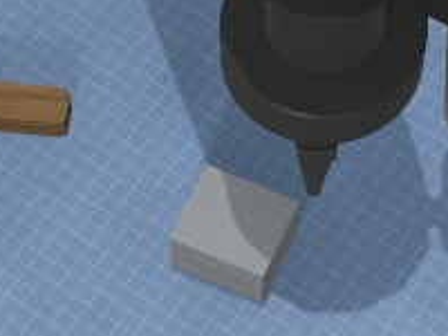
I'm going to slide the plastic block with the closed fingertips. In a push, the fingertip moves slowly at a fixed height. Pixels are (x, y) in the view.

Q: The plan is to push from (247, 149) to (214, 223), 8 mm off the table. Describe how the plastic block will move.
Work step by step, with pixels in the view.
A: In the view, it goes mostly down.
The center of mass is at (234, 234). Projected to the push's height, it's at (234, 241).
The push's line passes left of the center of mass.
Pushing down, left of the center of mass, turns it counterclockwise.
Answer: It slides, and turns counterclockwise by about 30° (seen from above).
